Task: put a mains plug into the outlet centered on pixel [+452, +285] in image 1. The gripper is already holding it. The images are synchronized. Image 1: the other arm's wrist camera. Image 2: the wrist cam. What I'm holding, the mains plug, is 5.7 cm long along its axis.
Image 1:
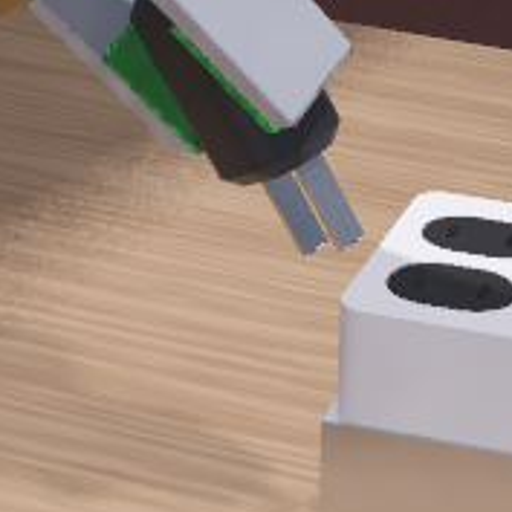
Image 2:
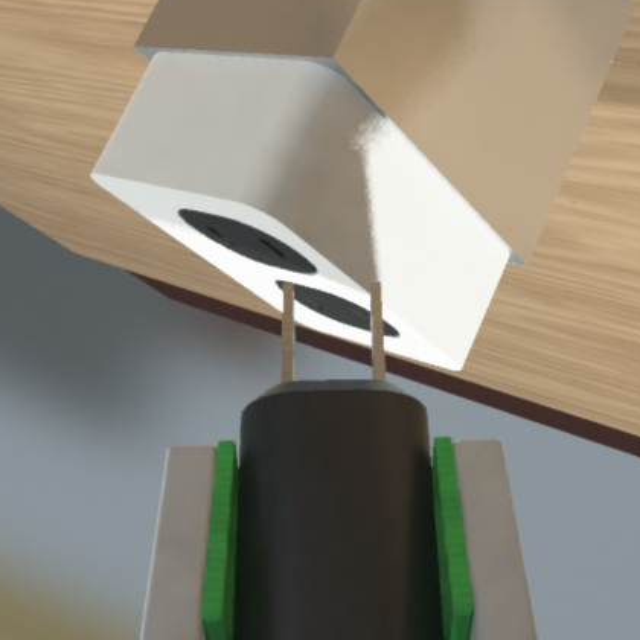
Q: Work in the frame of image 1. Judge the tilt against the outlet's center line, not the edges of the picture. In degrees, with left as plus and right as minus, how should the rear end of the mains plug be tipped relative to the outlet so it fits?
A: -31°
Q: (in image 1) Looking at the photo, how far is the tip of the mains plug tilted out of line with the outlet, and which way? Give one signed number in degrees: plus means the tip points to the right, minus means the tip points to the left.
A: 31°
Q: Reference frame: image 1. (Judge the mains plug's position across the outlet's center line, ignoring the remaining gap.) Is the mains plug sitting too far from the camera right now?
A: Yes
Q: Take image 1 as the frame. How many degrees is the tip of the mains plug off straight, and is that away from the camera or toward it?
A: 7°, toward the camera
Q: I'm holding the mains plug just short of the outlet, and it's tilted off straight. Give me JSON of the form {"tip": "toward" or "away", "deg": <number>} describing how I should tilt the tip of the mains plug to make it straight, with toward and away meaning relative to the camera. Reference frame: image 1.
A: {"tip": "away", "deg": 7}
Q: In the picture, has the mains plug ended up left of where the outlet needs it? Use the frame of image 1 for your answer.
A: Yes
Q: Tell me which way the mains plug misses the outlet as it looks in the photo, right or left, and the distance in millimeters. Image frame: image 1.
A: Left, 23.5 millimeters
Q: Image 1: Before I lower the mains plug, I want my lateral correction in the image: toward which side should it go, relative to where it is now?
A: The right.
